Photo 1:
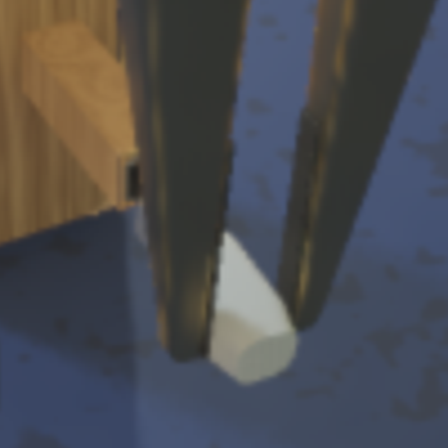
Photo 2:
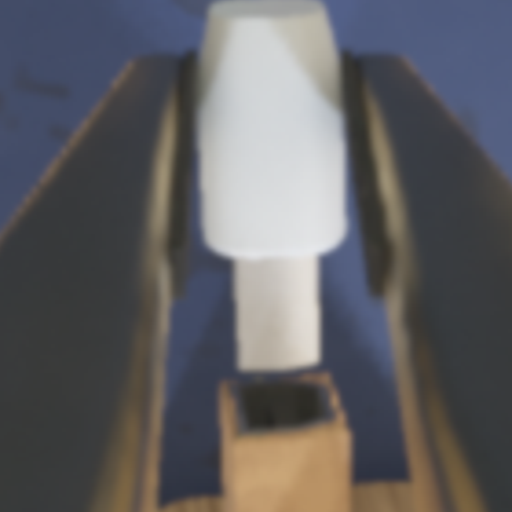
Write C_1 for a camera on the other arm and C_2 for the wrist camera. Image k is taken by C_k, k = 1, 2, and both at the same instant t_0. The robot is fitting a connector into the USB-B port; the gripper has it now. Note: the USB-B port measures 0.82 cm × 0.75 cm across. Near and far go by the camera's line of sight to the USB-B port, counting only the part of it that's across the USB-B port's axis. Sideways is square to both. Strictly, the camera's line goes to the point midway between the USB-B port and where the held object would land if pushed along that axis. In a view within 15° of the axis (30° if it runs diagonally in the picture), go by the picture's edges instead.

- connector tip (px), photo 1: (156,210)
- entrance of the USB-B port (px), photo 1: (149,174)
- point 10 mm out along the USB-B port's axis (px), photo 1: (180,211)
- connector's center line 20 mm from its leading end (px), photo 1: (219,295)
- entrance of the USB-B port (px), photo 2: (283,405)
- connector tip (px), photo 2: (278,353)
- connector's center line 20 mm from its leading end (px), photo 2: (271,154)
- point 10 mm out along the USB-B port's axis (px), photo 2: (282,311)
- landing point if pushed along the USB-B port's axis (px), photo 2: (279,379)
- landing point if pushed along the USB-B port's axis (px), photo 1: (147,199)
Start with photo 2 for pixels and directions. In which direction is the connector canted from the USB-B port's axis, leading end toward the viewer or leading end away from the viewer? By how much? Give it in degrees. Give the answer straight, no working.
toward, 5°
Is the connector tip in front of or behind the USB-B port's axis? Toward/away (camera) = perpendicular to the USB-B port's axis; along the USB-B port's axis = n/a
behind
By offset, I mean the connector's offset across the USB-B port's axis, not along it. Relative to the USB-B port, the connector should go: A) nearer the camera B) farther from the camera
A
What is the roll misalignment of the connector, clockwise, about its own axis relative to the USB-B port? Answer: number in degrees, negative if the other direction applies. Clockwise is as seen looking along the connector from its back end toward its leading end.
7
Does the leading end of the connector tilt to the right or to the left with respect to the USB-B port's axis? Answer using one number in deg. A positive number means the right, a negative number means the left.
1
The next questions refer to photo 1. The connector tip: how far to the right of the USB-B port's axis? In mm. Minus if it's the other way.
-2.7
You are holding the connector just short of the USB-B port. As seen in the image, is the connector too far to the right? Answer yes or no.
No
